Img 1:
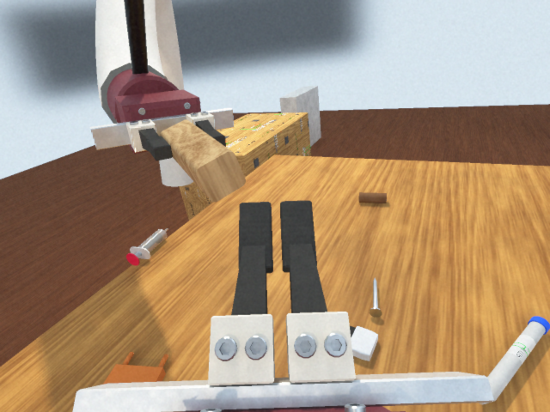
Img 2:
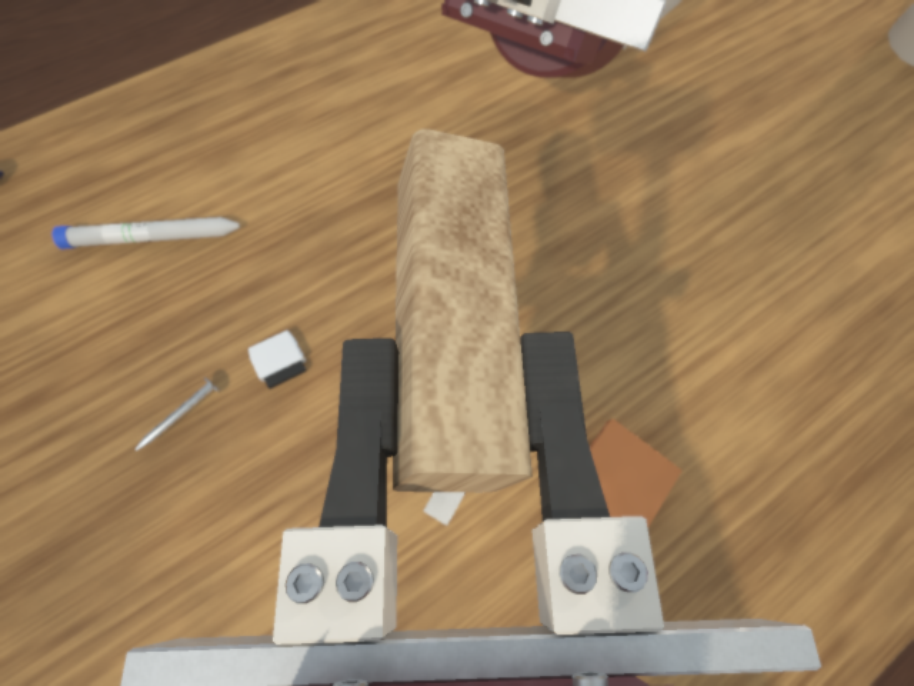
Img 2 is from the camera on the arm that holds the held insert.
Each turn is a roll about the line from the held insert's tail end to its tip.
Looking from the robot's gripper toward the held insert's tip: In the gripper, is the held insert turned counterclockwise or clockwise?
Clockwise
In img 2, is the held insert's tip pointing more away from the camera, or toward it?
Away
